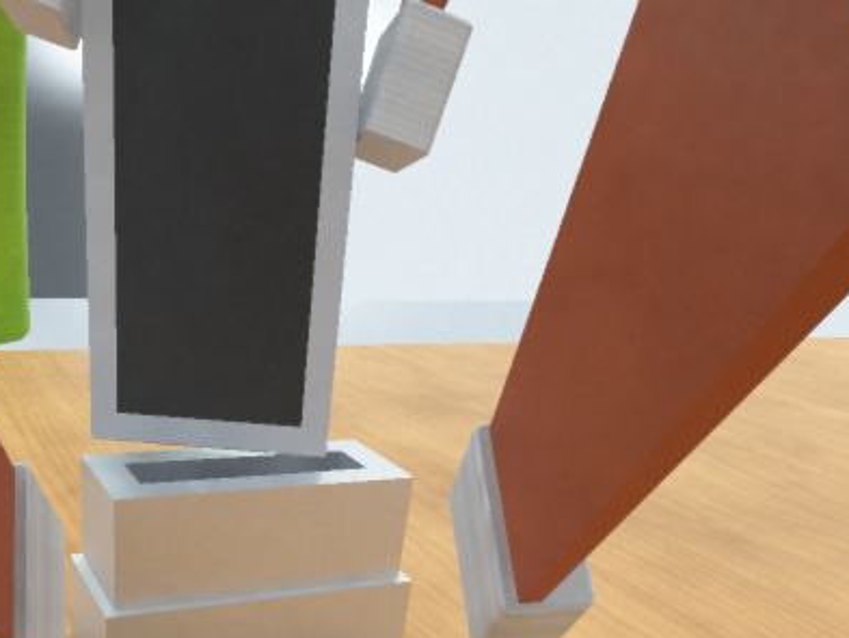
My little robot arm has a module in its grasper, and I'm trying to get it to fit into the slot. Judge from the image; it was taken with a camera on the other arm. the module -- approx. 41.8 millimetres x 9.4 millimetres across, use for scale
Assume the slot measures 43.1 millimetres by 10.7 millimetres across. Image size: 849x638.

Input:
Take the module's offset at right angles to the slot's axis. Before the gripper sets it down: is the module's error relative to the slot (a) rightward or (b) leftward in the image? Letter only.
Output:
b
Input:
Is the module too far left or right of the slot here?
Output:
left
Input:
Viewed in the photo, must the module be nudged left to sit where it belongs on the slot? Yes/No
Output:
No
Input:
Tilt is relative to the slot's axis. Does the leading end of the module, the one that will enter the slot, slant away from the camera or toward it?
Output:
toward
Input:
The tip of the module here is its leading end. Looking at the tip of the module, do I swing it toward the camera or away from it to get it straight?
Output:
Away
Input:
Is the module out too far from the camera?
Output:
Yes
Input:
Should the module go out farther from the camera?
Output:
No
